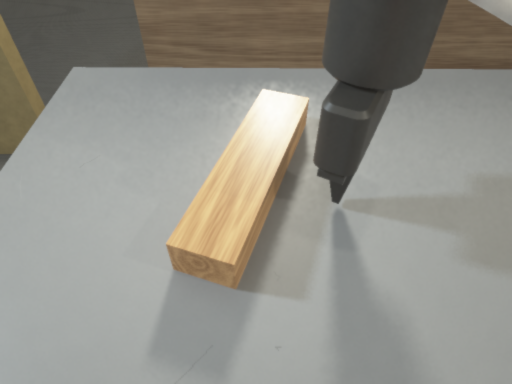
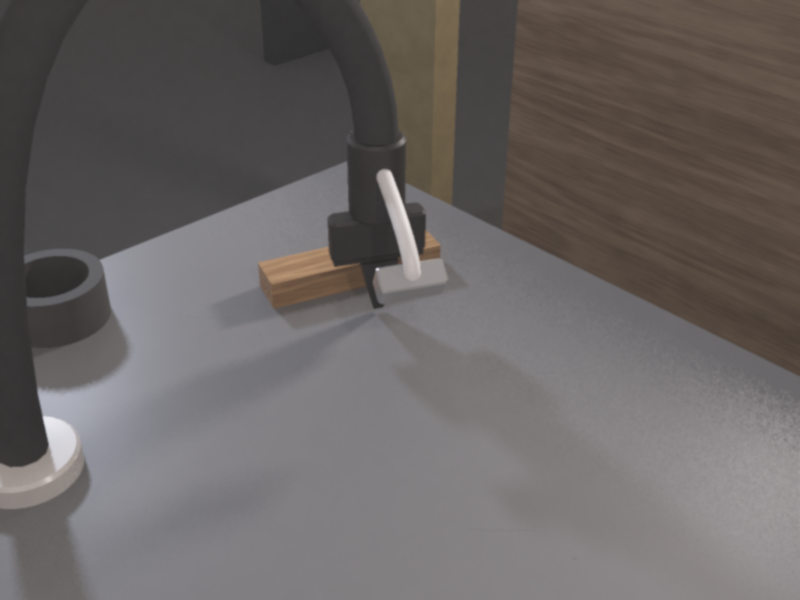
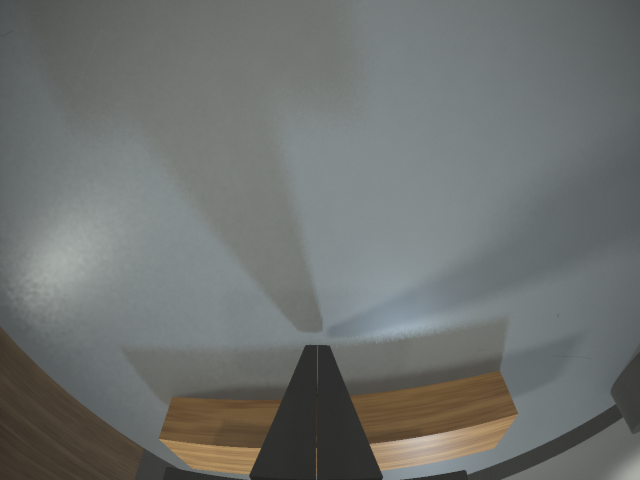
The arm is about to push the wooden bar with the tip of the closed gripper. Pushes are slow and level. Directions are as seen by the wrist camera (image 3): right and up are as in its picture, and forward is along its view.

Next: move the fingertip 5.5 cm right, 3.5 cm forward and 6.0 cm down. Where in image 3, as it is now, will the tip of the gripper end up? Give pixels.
[413, 419]

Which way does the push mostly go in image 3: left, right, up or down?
right

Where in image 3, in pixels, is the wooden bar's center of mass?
[336, 438]

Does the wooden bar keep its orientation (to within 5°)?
No.
